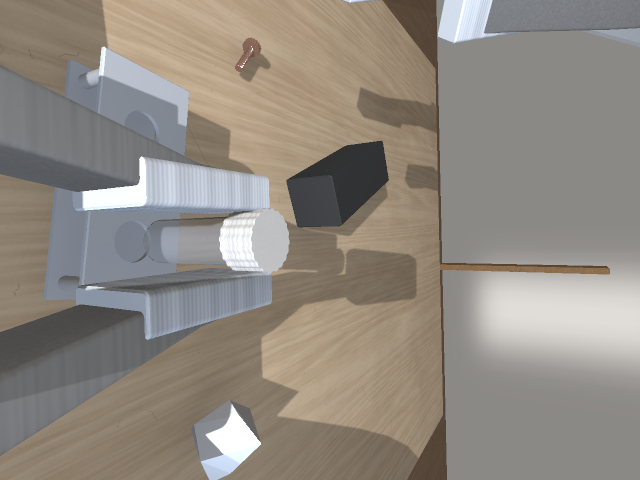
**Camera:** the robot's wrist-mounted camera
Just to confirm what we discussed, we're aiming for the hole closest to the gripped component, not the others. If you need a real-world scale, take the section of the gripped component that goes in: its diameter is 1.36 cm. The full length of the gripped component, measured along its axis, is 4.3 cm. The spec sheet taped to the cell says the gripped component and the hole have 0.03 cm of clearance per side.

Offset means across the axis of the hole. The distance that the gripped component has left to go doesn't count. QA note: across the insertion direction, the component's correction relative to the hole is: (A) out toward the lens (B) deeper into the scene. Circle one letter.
B
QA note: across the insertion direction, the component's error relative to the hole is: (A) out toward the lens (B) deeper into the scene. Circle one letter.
A
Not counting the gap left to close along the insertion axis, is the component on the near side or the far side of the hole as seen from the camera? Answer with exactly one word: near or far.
near
